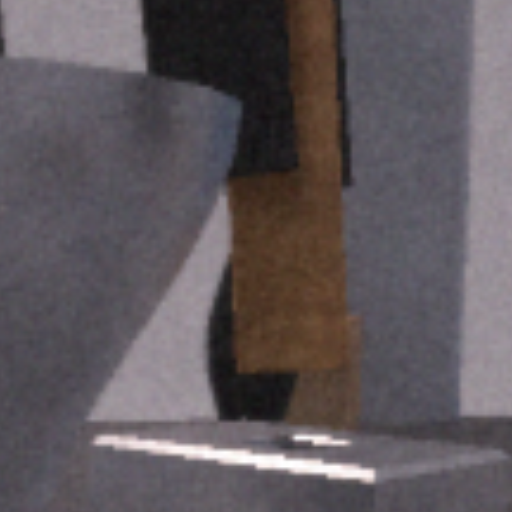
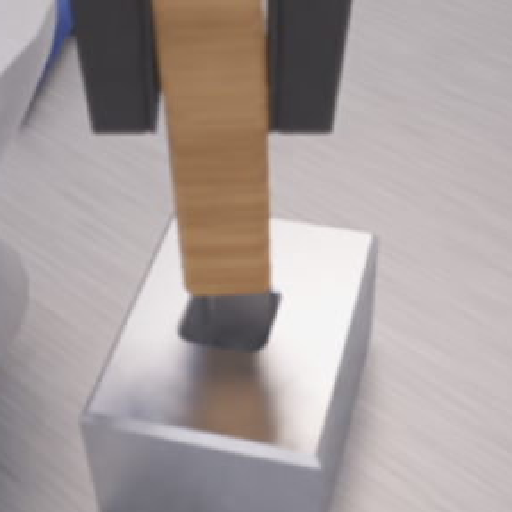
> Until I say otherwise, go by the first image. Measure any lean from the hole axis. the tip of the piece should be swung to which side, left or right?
left
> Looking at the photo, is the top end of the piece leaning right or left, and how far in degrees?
Left, 5°
